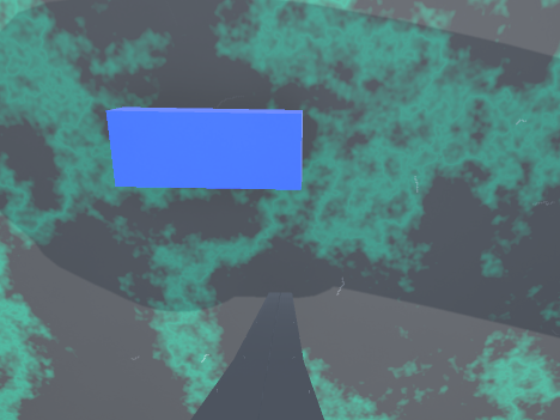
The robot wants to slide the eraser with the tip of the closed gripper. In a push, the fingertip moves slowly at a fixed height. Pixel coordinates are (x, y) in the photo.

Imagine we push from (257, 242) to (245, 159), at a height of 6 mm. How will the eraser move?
It slides, and turns counterclockwise by about 15° (seen from above).
